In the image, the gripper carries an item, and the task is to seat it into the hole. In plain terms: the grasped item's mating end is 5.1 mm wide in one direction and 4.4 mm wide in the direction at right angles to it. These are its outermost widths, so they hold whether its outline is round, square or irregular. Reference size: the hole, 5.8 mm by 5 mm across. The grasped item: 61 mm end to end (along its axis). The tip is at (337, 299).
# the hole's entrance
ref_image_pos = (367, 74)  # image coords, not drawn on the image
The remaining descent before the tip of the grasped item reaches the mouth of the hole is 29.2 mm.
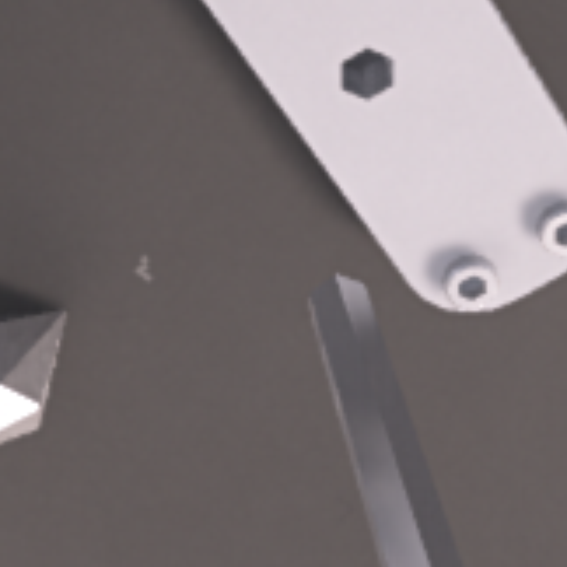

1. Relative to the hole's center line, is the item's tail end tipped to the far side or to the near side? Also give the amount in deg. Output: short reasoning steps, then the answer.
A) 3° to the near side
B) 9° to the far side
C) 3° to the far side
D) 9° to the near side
If it were straight, the item would be seen about 37° from end-on
It's seen about 34° from end-on
Its tail end leans 37 - 34 = 3° to the near side, so its tip points to the far side
Final answer: A

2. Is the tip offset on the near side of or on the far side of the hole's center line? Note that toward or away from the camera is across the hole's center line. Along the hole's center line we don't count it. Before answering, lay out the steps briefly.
Tip at (337, 299), hole at (367, 74)
Gap along the axis ≈ 29.2 mm
Pushed straight in, it lands at (300, 116)
Its miss has a component of 24.9 px to the far side
Scale that way ≈ 9.01 px/mm
Offset = 24.9 / 9.01 = 2.8 mm
Final answer: far side

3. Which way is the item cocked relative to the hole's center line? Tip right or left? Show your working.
Tip at (337, 299)
20 mm back along its center line: (388, 461)
If it were straight, that would be at (372, 478)
The difference has a component of 18.9 px right
At about 14.81 px/mm, that's 18.9 / 14.81 = 1.3 mm
Its tail end leans asin(1.3 / 20) = 4° that way, so its tip points left
Final answer: left
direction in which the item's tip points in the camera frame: [-0.21, -0.37, 0.91]
